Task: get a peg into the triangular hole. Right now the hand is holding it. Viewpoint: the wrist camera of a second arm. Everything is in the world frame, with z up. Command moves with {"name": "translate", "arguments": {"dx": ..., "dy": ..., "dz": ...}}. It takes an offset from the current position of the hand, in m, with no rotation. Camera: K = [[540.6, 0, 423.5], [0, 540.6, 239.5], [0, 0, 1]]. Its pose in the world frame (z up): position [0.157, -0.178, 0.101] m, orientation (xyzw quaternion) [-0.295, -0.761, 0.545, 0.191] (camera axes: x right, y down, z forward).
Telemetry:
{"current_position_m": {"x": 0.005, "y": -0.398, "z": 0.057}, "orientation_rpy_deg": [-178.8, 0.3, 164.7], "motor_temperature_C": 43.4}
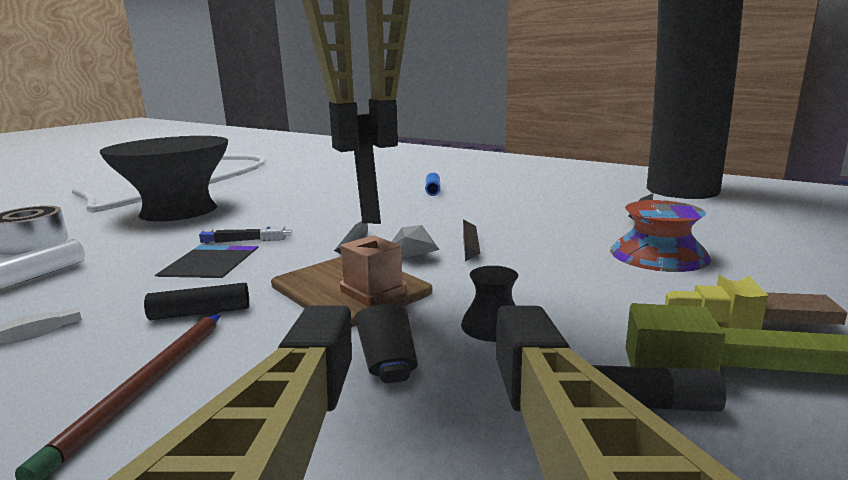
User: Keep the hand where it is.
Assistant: {"name": "translate", "arguments": {"dx": 0.000, "dy": 0.000, "dz": 0.000}}
